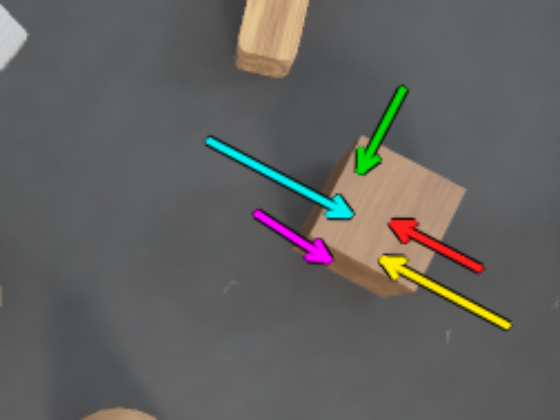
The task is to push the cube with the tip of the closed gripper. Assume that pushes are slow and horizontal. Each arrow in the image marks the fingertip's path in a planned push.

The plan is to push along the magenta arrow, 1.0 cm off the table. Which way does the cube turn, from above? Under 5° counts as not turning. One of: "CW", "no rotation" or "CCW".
CCW

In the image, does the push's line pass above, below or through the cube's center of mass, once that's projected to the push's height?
Below it

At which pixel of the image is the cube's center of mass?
(372, 221)

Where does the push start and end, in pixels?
From (257, 213) to (327, 259)
